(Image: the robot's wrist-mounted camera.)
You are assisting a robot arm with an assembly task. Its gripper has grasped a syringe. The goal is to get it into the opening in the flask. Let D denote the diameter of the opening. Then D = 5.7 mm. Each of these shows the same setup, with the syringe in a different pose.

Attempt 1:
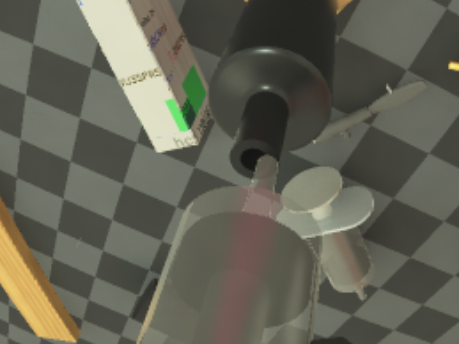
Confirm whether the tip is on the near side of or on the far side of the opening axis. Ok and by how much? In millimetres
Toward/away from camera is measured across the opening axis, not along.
0.9 mm to the near side
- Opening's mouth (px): (254, 159)
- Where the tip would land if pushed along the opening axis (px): (268, 159)
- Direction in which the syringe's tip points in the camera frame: [0.19, -0.63, 0.75]
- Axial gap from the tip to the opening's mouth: 1.2 mm

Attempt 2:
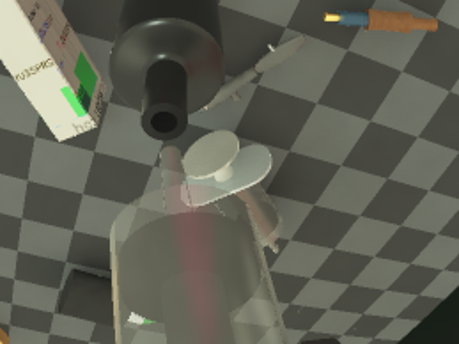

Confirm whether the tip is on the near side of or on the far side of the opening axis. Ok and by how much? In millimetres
2.0 mm to the near side
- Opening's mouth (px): (164, 122)
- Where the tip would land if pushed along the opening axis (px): (171, 114)
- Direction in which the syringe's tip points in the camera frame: [-0.18, -0.68, 0.71]
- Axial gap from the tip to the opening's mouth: 12.8 mm

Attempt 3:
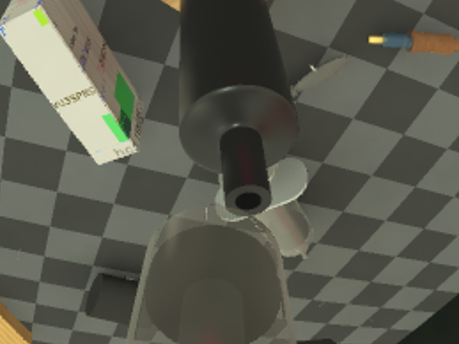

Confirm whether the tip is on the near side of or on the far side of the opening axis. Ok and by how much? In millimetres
0.2 mm to the far side
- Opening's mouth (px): (248, 201)
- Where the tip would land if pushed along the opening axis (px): (214, 205)
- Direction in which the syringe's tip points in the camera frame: [-0.01, -0.40, 0.92]
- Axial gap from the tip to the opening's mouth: 1.6 mm

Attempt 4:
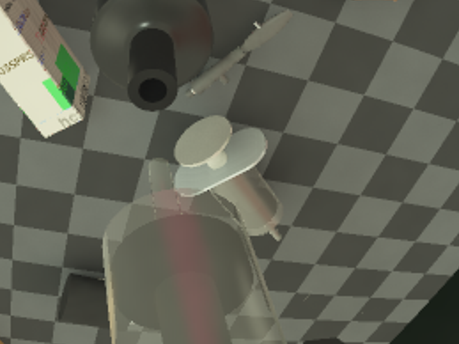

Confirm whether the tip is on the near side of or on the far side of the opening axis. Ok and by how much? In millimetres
10.7 mm to the far side
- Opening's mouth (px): (152, 90)
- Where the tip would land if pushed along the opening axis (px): (156, 134)
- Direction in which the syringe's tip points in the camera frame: [-0.23, -0.63, 0.74]
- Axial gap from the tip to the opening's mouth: 10.2 mm

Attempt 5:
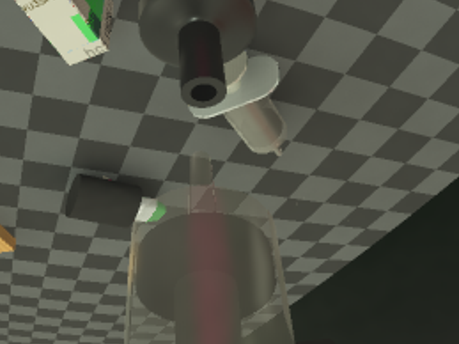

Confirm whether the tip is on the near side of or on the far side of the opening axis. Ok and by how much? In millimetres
0.5 mm to the near side
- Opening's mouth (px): (203, 92)
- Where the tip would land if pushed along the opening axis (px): (195, 92)
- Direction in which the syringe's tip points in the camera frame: [-0.07, -0.66, 0.75]
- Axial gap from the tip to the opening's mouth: 17.4 mm

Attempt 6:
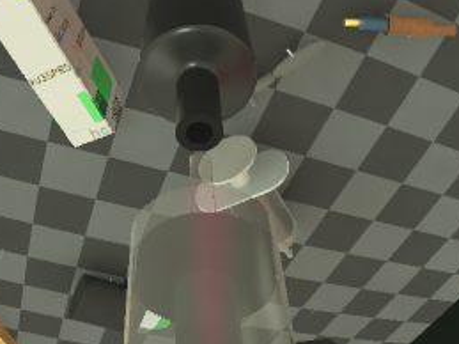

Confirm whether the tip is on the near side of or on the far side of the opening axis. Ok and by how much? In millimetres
0.0 mm
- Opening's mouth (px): (199, 133)
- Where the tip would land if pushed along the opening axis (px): (199, 133)
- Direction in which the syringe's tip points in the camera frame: [-0.07, -0.66, 0.75]
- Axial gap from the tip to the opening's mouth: 8.2 mm

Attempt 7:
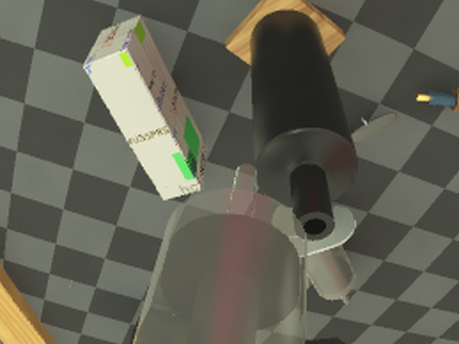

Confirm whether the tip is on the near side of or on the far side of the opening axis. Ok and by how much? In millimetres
26.5 mm to the near side
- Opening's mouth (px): (314, 226)
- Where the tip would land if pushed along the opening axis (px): (246, 144)
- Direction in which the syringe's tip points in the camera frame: [0.12, -0.59, 0.80]
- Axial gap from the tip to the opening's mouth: 9.1 mm

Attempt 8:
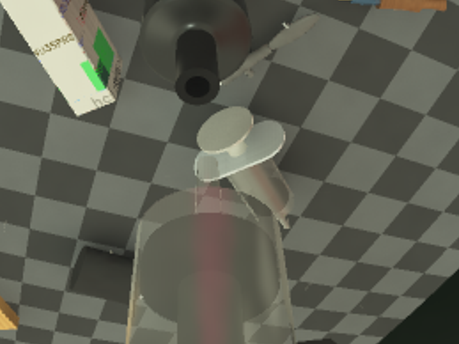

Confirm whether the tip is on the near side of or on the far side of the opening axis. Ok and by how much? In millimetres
4.2 mm to the far side
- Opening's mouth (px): (197, 87)
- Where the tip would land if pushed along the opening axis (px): (204, 102)
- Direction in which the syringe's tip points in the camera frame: [-0.04, -0.63, 0.77]
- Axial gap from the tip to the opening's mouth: 20.6 mm
